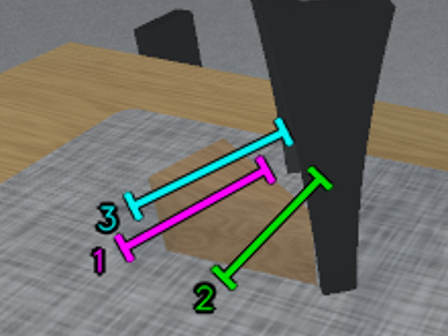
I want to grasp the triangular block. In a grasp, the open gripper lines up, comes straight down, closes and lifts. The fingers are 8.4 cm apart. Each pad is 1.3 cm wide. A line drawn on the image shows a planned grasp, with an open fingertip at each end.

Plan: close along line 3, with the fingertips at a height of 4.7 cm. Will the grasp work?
No
